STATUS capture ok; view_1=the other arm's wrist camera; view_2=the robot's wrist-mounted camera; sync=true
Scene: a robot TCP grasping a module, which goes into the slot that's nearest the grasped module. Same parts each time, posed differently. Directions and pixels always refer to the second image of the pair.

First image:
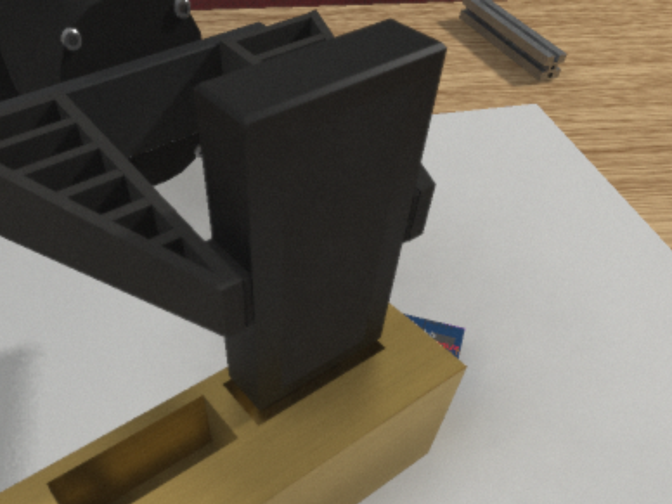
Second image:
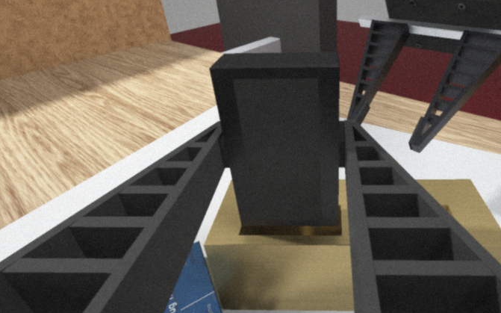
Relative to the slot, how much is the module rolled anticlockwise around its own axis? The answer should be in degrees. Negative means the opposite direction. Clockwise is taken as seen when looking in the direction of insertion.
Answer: 0
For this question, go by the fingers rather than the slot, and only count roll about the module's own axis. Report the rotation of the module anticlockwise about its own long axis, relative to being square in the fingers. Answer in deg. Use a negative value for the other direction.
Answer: 0
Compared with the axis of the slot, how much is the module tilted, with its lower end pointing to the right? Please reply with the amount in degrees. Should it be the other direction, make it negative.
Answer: 0
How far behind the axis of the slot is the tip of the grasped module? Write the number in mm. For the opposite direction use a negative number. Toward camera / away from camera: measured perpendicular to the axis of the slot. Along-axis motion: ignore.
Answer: 0
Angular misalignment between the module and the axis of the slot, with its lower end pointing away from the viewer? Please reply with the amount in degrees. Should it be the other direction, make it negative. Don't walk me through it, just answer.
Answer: 0

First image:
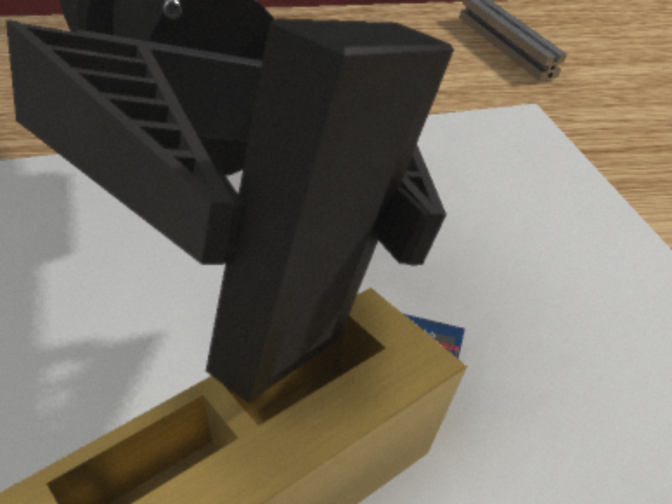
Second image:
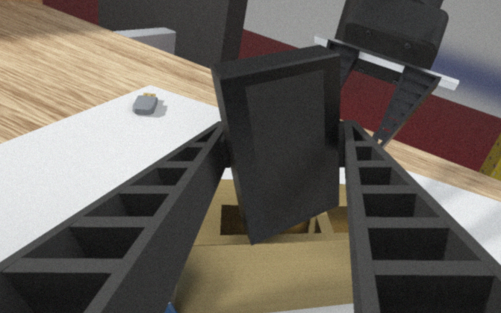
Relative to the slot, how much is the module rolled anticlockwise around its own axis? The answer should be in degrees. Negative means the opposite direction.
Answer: 15
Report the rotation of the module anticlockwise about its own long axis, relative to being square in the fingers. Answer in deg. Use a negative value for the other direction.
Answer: 31
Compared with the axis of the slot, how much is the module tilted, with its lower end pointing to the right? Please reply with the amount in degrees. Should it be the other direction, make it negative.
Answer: 16
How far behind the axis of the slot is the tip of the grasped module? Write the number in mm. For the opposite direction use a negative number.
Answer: -1
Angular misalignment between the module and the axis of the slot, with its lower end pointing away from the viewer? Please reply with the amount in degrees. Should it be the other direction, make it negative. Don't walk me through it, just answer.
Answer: 6

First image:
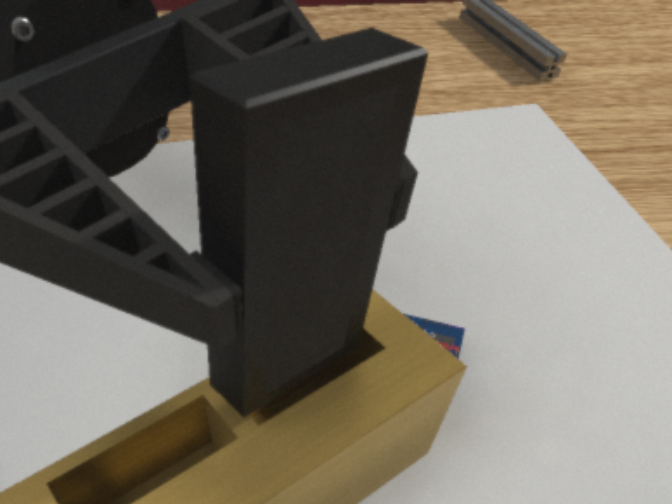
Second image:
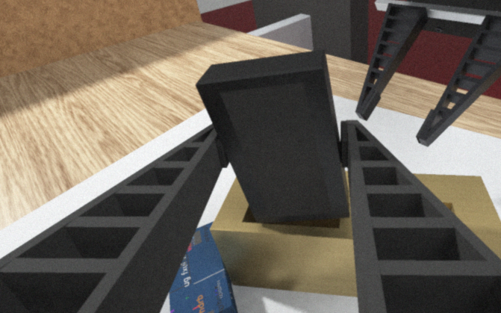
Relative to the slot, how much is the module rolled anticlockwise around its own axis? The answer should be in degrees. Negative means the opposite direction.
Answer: 4
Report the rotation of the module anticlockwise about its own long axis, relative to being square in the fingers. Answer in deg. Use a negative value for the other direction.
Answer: -1
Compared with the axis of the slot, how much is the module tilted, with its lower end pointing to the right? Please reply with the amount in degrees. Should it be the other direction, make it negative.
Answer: 5
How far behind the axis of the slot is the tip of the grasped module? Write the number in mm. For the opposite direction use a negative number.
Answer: -3

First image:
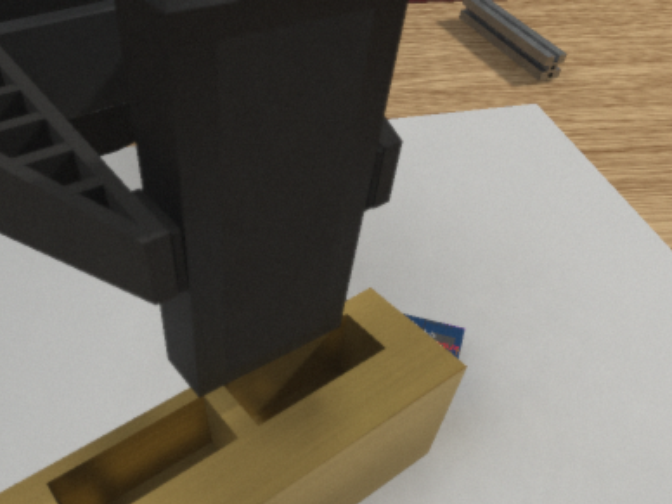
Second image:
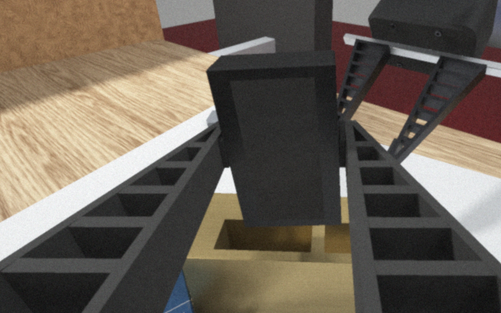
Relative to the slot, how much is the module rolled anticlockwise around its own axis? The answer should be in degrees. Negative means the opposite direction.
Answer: 0
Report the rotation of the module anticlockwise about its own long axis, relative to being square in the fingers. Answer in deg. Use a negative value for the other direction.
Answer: 0
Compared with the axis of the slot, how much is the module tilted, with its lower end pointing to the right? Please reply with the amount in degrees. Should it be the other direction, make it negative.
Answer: 4
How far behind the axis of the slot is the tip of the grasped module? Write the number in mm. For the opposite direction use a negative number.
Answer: -5
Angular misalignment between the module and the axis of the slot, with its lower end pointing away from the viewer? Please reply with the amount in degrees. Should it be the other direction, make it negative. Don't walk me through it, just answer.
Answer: -1

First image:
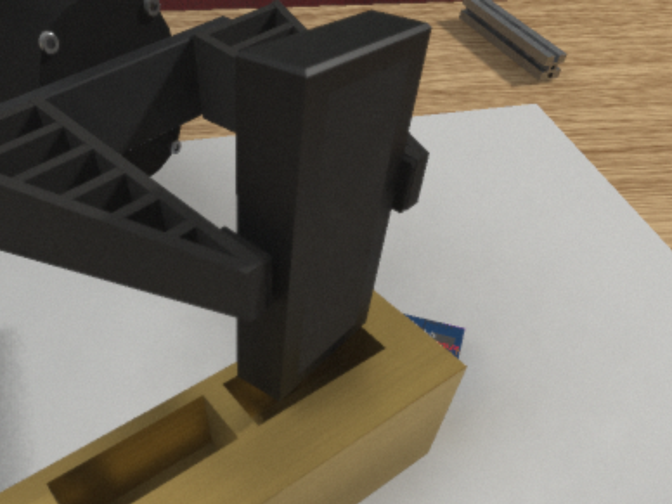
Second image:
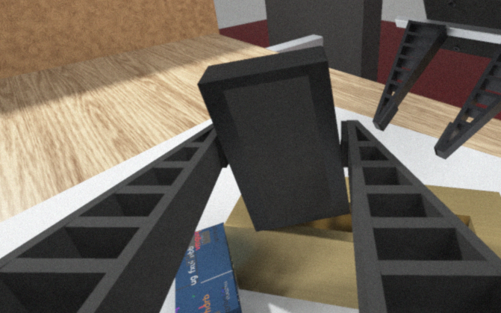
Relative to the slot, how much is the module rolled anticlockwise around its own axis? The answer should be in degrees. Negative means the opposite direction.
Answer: 16
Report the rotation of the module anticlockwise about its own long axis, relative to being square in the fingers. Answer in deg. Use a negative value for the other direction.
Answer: 7
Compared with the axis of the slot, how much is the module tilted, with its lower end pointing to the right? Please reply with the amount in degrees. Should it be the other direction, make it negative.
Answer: 8
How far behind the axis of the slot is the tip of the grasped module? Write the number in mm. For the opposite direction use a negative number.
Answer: -2
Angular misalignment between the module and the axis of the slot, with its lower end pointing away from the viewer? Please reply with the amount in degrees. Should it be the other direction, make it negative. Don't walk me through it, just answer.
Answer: 2
